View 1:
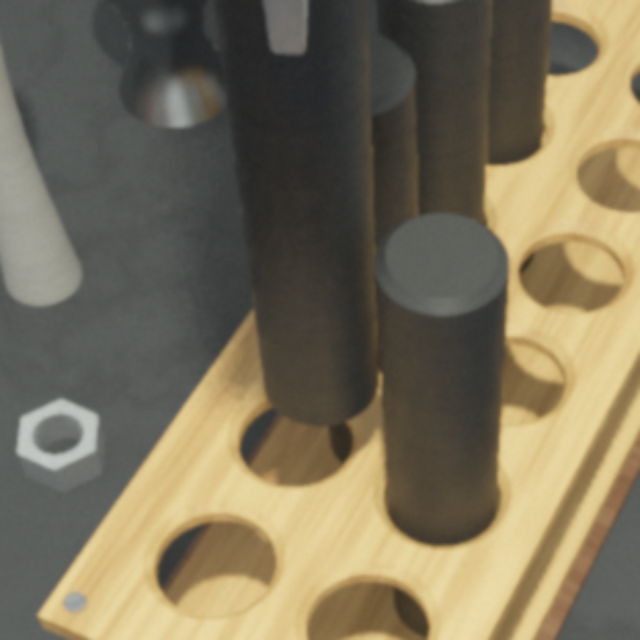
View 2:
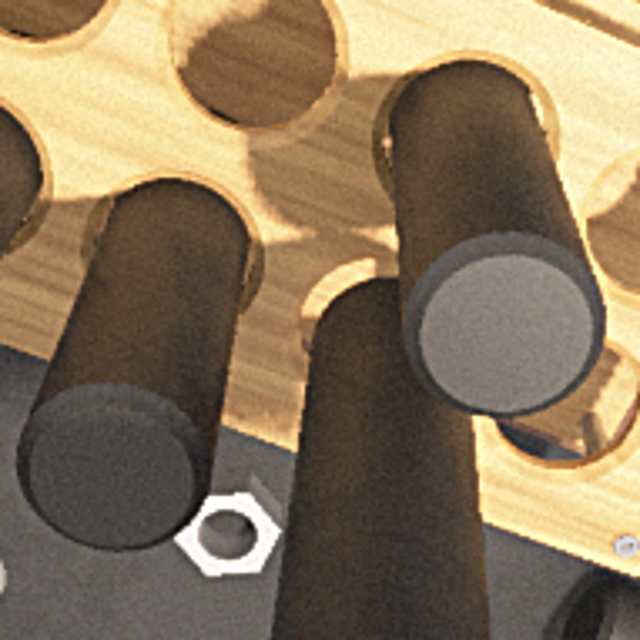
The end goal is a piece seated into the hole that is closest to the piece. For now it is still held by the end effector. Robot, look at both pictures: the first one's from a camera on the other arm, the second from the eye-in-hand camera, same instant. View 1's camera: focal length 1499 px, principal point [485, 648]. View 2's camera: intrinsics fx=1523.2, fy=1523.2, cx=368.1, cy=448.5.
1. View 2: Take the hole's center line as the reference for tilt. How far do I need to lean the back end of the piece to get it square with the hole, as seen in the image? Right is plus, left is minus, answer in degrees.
2°

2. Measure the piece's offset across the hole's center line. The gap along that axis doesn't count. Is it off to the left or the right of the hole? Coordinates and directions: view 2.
right

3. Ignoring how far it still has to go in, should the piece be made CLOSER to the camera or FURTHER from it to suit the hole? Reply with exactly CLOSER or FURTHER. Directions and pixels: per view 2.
FURTHER
